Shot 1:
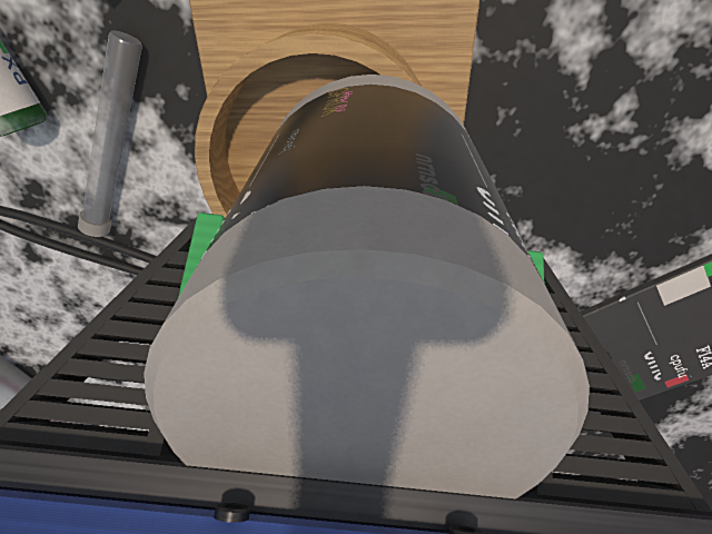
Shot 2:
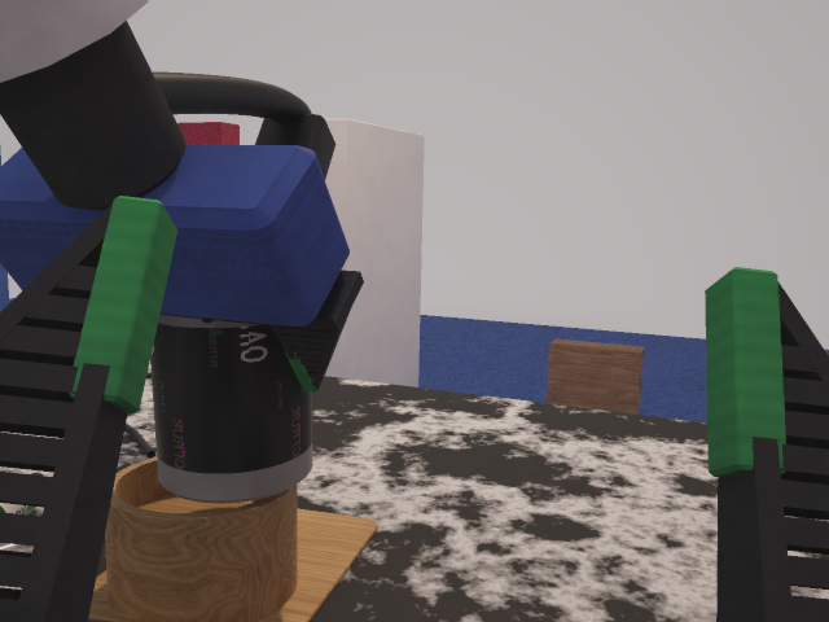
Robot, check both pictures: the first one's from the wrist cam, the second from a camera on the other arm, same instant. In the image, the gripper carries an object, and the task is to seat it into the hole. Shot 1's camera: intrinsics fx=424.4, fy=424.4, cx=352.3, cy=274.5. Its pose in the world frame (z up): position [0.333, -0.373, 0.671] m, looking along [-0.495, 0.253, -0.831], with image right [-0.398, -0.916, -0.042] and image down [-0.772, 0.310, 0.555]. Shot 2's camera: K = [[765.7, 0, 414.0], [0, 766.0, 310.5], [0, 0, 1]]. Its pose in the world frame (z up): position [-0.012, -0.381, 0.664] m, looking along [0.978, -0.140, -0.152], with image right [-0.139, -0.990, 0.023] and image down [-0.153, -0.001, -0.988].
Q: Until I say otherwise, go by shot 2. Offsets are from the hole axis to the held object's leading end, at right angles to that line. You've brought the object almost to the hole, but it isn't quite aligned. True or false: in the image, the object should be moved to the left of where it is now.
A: True

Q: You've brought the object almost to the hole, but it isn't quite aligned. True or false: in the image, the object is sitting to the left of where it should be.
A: False

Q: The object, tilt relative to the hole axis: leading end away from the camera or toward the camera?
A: Away

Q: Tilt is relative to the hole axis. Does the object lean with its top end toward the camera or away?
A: toward

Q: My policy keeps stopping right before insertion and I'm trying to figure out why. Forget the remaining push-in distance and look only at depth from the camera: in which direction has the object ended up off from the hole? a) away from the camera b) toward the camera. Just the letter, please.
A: b

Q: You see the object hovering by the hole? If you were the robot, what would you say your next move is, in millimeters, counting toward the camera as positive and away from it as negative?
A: -8 mm

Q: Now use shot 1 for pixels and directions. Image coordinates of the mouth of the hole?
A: (319, 176)

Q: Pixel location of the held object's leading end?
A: (370, 184)

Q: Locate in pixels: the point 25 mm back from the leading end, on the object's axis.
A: (368, 227)

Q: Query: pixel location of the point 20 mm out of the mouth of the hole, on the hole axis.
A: (311, 203)

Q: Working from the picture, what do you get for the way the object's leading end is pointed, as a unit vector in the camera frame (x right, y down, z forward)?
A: [0.05, -0.60, 0.80]

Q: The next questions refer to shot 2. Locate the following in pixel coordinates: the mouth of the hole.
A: (203, 479)

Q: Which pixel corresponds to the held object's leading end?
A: (237, 472)

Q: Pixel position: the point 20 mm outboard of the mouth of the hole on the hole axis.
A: (202, 432)

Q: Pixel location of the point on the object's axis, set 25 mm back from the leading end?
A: (234, 413)

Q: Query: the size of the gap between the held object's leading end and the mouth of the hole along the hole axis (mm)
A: 5 mm

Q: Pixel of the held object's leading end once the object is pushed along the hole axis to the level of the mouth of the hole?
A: (237, 484)

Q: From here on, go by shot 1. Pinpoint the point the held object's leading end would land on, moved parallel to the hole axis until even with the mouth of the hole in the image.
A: (370, 177)
